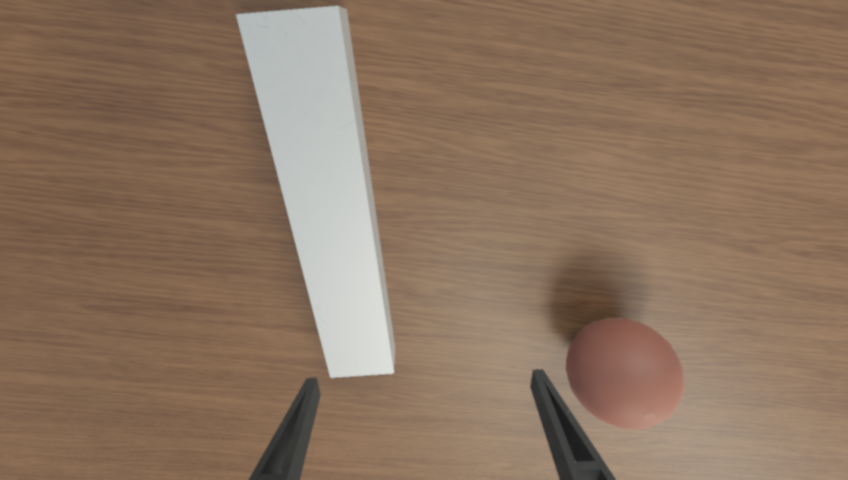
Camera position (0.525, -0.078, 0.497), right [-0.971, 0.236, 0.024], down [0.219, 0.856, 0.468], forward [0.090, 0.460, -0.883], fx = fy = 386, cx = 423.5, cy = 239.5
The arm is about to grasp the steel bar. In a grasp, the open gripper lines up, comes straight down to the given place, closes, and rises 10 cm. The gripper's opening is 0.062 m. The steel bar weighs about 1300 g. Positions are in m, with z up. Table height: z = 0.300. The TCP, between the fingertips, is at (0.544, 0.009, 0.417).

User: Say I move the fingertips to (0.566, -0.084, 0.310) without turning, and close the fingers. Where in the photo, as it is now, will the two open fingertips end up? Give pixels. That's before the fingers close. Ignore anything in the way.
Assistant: (245, 49) and (389, 44)

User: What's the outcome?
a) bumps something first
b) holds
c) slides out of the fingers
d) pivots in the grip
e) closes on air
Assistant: d
